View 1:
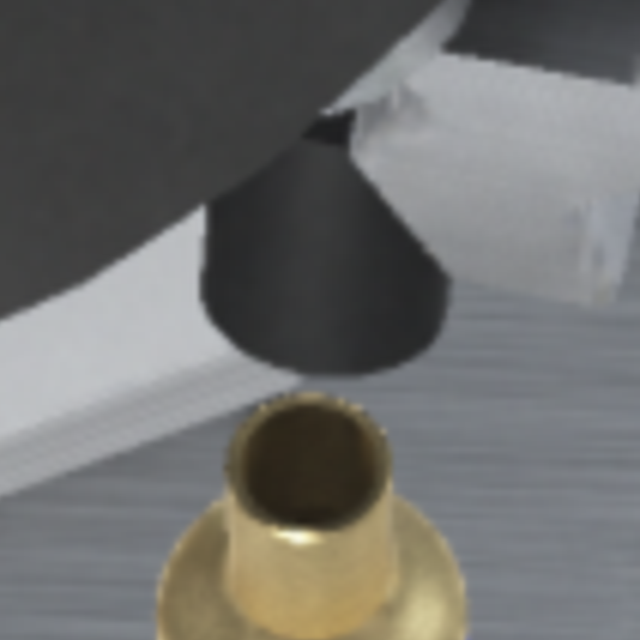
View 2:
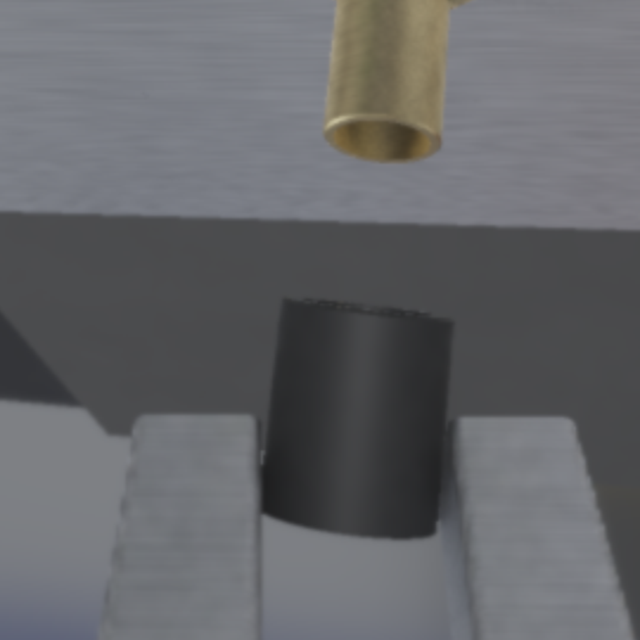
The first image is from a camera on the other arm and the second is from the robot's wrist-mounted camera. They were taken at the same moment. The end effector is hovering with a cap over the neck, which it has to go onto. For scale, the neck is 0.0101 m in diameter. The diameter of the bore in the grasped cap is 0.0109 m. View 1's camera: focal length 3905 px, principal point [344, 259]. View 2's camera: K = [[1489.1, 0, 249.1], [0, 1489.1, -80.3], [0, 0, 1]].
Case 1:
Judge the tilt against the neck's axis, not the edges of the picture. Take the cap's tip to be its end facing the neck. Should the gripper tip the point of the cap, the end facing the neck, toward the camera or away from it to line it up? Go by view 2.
Away from it
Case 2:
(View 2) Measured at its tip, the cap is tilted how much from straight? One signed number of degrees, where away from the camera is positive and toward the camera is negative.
-19°
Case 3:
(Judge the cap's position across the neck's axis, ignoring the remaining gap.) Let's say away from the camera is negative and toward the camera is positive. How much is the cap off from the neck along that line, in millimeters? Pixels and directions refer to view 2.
-3.4 mm
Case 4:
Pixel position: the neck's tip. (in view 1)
[309, 464]
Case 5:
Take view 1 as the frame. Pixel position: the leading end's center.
[323, 299]
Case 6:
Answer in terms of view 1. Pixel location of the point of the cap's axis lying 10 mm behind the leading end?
[339, 162]
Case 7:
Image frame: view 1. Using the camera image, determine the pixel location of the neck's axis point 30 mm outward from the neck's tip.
[303, 185]
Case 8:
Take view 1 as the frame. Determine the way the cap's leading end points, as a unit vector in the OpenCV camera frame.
[-0.10, 0.77, 0.63]
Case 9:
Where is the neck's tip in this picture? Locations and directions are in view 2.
[381, 140]
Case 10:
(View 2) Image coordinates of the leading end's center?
[367, 307]
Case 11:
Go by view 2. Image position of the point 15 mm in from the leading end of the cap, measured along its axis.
[348, 499]
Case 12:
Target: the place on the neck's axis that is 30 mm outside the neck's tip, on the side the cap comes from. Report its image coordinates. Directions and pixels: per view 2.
[350, 513]
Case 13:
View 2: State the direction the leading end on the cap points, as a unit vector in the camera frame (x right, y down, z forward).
[0.12, -0.97, 0.21]
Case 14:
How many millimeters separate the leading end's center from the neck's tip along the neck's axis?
13.3 mm
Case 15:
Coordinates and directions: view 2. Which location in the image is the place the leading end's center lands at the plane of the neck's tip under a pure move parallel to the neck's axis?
[380, 156]
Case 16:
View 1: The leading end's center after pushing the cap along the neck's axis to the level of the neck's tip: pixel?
[324, 417]
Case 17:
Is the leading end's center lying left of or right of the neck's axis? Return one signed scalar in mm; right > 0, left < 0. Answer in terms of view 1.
1.0
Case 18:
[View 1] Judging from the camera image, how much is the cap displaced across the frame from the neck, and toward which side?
1.0 mm toward the right
